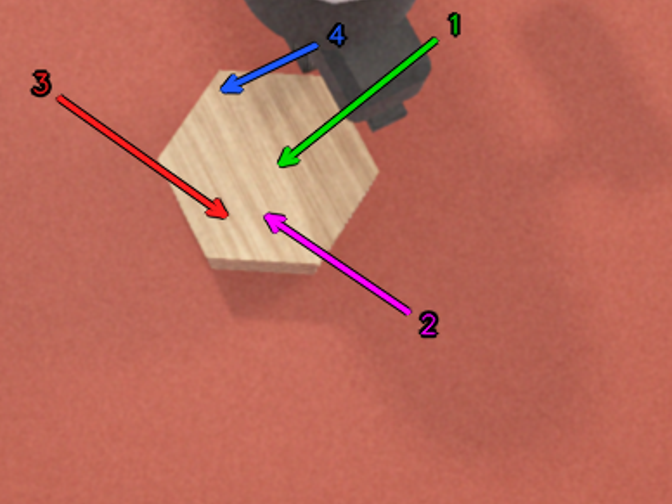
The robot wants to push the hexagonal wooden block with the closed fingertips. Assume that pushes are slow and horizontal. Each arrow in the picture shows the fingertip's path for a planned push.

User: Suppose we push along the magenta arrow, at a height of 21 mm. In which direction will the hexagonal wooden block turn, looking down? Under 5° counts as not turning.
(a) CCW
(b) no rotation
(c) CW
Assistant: c
